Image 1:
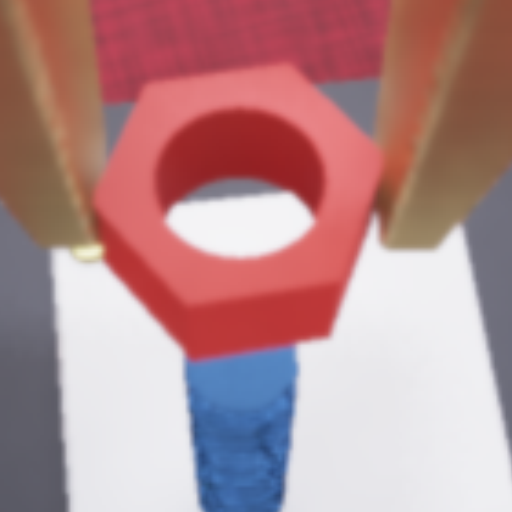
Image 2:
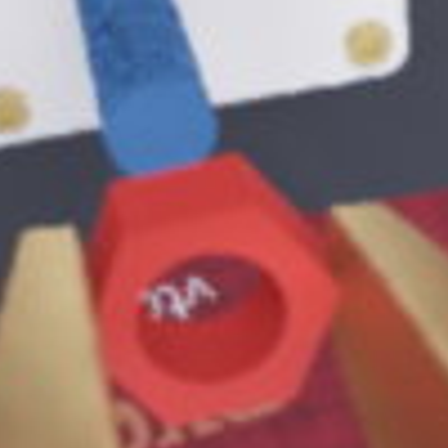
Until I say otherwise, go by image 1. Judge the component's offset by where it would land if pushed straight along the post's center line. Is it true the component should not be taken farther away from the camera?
No
